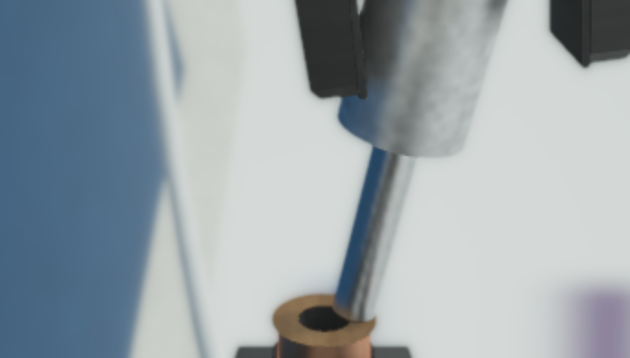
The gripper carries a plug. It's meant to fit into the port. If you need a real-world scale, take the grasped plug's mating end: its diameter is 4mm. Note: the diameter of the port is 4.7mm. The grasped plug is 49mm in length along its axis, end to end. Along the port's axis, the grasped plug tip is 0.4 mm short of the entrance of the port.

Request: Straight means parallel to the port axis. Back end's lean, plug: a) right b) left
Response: a
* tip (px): (352, 314)
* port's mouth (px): (324, 318)
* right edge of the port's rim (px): (350, 319)
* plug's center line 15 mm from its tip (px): (392, 162)
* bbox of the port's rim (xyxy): [298, 305, 350, 332]
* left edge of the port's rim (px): (298, 318)
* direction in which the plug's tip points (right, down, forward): [-0.21, 0.84, 0.51]
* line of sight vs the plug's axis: 59.7°
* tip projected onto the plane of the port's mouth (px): (352, 318)
